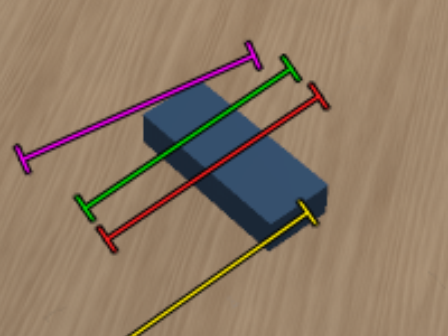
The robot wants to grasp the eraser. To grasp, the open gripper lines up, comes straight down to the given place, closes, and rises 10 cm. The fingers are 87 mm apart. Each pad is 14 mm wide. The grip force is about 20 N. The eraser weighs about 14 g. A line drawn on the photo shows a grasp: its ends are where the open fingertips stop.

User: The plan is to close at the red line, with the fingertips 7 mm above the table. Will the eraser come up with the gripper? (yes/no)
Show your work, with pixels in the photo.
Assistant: Open fingertips: (107, 239) and (318, 96)
Way in: clear.
The fingers overlap it by 5 mm from their tips.
Width at the pads: 23 mm
Once gripped, the pads press on it head-on.
Weight: about 14 g
Center of mass: (233, 162), 2 mm horizontally from the middle of where it's gripped
The pads can hold that.
Answer: yes
